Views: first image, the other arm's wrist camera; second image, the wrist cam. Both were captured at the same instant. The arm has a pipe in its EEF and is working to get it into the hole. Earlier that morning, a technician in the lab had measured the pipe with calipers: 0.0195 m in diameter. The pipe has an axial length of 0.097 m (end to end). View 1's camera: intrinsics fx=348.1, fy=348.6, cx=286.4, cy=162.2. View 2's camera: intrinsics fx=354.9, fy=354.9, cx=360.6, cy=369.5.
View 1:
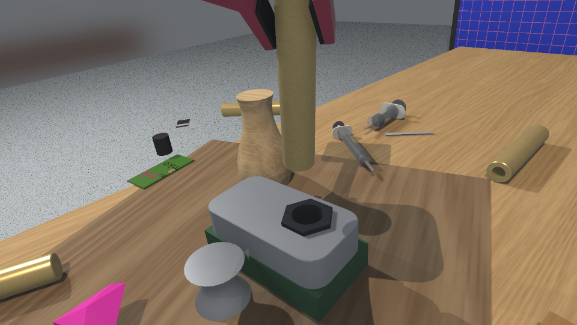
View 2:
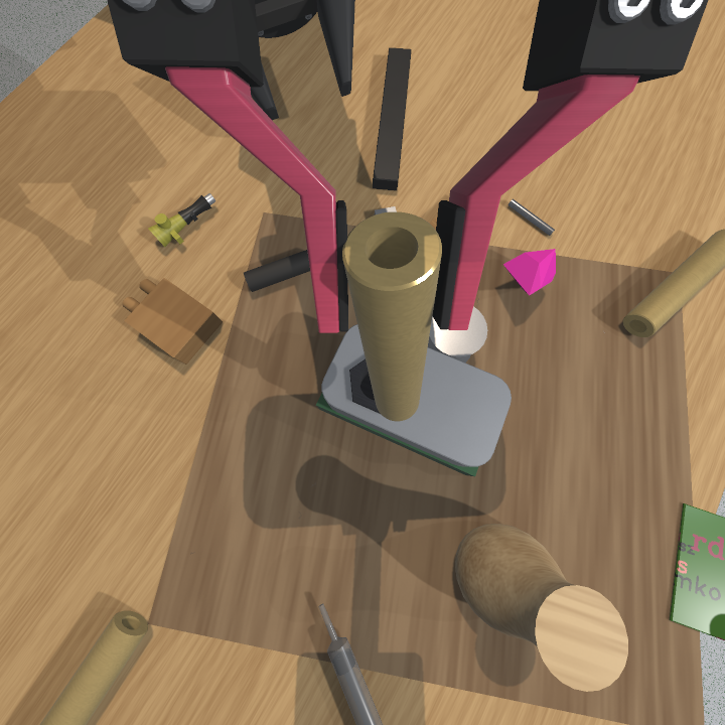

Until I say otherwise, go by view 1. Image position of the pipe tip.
[298, 161]
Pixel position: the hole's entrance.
[307, 214]
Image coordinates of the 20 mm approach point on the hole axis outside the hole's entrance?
[305, 186]
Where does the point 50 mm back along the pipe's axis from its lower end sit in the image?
[297, 86]
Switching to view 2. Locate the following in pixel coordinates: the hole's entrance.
[378, 382]
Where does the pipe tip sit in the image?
[397, 400]
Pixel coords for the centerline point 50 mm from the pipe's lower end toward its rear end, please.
[395, 351]
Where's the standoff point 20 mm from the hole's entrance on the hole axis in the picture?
[380, 373]
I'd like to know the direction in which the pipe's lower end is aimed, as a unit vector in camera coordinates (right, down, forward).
[0.10, 0.38, 0.92]
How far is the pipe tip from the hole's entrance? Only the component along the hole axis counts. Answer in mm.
29 mm
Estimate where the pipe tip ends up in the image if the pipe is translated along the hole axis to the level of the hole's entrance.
[392, 409]
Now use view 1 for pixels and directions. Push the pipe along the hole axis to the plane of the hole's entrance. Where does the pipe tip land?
[302, 199]
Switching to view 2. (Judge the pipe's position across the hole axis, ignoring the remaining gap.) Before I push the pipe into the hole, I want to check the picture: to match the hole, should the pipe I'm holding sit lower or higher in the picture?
higher
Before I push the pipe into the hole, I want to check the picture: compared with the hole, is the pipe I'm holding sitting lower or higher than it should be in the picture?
lower
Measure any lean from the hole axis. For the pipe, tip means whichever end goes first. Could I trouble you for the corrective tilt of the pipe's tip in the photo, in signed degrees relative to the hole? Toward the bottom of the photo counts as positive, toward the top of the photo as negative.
-8°
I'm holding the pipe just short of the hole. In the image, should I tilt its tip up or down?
Up
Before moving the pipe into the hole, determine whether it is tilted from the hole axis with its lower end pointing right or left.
right
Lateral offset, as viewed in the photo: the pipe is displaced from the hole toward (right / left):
Right
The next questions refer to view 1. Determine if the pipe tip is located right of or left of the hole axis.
left
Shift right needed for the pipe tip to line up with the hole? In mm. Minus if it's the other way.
+3
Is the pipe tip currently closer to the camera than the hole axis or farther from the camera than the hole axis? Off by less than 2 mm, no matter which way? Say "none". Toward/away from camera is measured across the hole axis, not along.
farther
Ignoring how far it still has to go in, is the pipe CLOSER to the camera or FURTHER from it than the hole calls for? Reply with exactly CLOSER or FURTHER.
FURTHER
